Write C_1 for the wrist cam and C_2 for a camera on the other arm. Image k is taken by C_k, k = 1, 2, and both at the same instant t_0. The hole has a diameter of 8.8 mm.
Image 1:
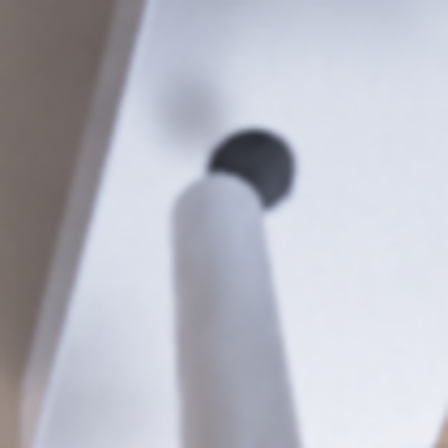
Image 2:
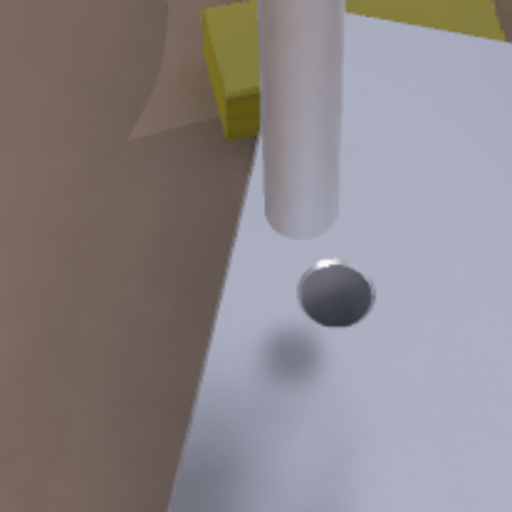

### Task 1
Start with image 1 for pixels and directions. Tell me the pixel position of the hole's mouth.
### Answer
(251, 174)
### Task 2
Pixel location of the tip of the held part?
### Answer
(215, 220)
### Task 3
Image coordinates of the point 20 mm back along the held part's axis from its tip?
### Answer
(226, 315)
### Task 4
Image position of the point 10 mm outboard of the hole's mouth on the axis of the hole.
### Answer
(262, 212)
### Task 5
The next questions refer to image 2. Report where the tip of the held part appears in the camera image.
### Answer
(301, 207)
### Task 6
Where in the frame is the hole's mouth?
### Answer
(336, 293)
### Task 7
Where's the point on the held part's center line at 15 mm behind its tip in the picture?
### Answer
(301, 114)
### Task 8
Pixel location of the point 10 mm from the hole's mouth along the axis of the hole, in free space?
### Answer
(341, 241)
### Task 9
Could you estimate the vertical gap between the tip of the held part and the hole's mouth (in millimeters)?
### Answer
14.7
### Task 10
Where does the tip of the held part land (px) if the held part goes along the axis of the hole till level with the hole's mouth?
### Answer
(296, 286)
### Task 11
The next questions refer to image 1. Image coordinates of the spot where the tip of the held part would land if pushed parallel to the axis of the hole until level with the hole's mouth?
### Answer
(203, 163)
